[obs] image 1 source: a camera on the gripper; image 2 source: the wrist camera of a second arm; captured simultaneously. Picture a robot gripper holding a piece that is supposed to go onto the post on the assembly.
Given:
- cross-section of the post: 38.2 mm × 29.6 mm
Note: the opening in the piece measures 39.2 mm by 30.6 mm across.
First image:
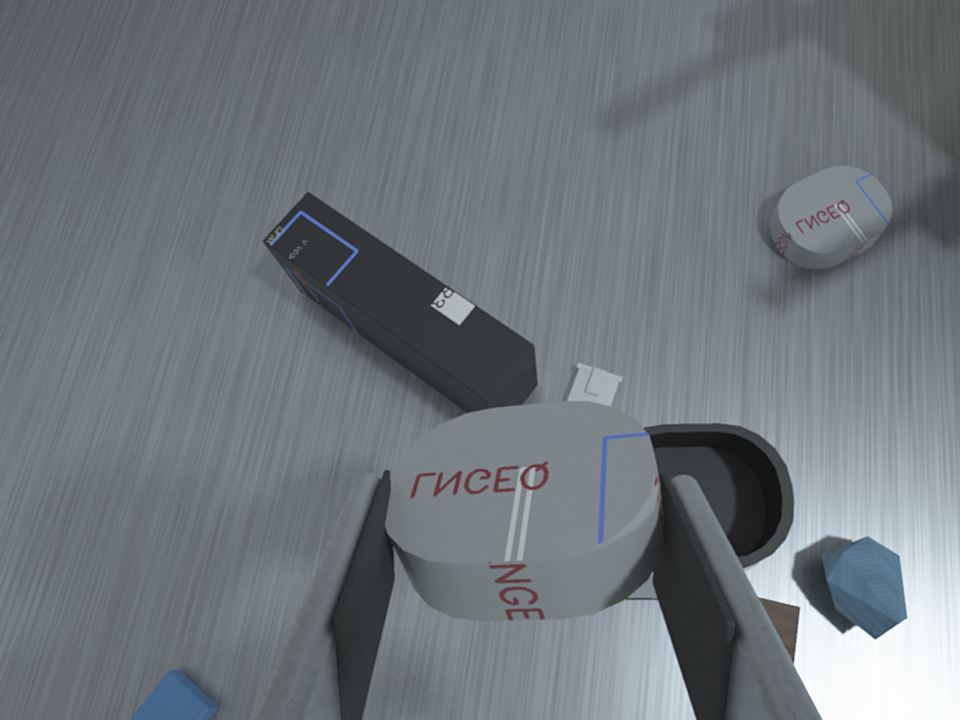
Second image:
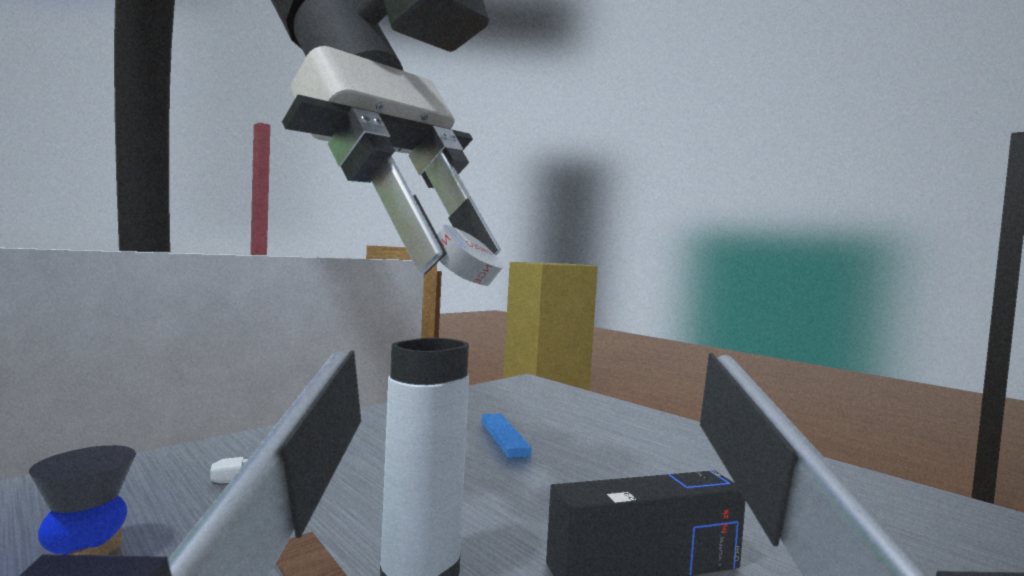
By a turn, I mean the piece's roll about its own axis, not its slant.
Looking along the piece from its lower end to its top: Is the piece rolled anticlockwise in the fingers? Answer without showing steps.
yes

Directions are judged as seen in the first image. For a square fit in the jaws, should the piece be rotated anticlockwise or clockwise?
anticlockwise

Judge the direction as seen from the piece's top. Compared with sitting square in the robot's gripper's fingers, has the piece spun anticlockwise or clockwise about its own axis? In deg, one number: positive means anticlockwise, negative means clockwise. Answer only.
-7.7

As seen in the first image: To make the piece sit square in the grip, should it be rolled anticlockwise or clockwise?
anticlockwise
